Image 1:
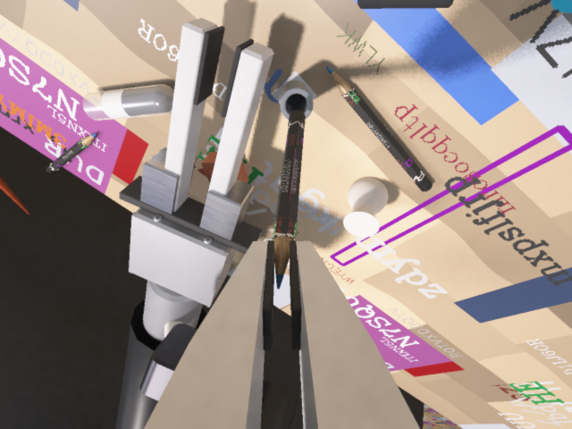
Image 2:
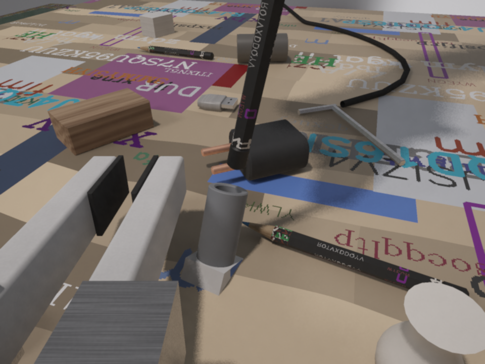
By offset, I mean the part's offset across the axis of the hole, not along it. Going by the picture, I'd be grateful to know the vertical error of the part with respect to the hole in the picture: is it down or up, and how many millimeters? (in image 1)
Down, 3.0 mm

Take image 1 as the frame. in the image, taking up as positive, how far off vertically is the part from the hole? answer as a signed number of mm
-3.0 mm

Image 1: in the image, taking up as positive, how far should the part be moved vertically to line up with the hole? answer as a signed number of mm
+3.0 mm

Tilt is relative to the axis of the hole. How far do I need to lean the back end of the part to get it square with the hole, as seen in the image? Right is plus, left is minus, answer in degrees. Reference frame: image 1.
5°

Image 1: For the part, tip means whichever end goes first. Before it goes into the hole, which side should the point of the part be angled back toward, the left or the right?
It should be angled back toward the left.

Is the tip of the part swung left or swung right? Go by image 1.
It's swung right.

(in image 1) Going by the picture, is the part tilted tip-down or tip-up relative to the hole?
tip-up
